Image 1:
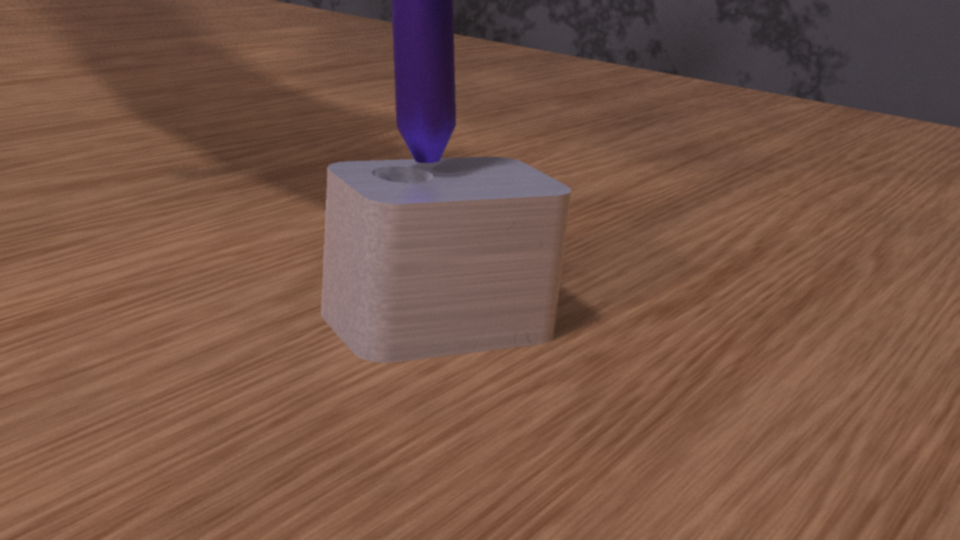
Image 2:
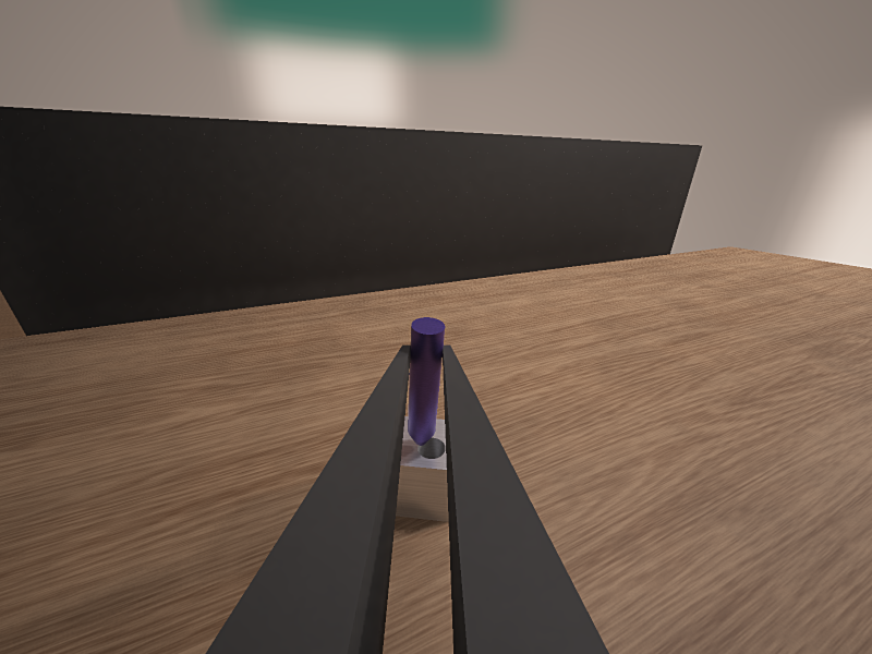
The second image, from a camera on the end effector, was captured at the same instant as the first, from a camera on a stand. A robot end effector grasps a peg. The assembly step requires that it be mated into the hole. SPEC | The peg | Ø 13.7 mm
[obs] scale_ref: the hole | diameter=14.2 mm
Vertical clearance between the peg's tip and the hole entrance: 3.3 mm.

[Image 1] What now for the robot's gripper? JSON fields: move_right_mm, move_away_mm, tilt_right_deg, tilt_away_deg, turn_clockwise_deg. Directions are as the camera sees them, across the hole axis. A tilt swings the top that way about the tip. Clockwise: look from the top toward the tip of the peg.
{"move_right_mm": -5.5, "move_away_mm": -1.7, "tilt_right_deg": 6, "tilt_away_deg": -3, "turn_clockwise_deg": 0}
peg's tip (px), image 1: (427, 160)
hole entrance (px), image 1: (402, 174)
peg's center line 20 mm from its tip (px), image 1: (424, 73)
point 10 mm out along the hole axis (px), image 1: (405, 131)
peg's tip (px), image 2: (420, 440)
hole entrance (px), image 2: (431, 447)
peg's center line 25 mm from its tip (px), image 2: (423, 404)
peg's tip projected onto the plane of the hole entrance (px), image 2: (420, 445)
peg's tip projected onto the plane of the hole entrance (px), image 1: (426, 174)
